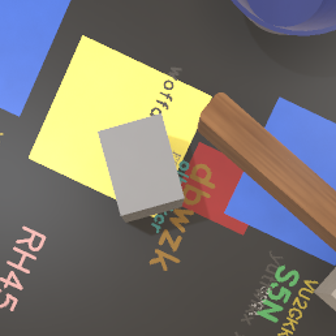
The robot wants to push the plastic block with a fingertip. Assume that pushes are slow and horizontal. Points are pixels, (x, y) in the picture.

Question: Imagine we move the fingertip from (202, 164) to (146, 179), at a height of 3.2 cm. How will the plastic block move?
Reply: It slides, and turns clockwise by about 30° (seen from above).
